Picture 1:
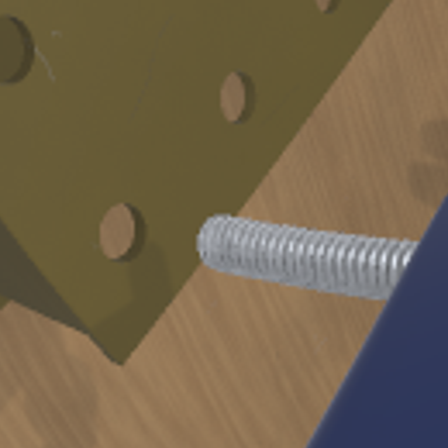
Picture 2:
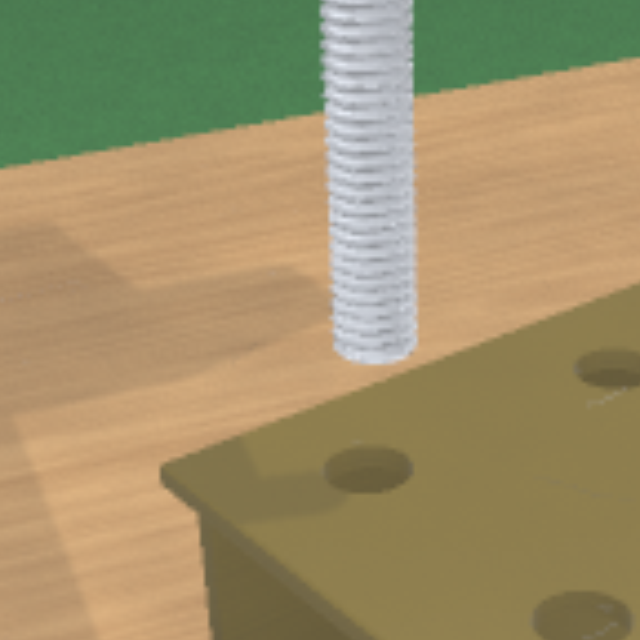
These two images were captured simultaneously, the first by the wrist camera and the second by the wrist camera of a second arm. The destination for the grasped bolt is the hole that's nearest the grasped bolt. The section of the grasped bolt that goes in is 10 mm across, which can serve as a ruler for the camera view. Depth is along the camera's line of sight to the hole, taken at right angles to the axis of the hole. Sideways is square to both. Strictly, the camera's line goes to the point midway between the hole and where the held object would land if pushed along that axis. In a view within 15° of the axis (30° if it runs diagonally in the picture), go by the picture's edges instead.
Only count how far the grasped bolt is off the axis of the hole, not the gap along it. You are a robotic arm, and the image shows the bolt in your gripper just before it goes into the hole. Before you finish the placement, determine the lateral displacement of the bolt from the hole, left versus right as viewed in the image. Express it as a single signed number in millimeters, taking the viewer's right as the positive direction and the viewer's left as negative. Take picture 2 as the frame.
+2 mm
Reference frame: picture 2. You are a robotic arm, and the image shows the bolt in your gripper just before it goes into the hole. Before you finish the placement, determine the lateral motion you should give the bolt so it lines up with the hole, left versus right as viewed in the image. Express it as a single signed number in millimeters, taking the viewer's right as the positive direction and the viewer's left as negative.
-2 mm
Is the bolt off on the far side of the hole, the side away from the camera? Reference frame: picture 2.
No
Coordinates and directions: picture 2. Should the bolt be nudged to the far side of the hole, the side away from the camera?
Yes
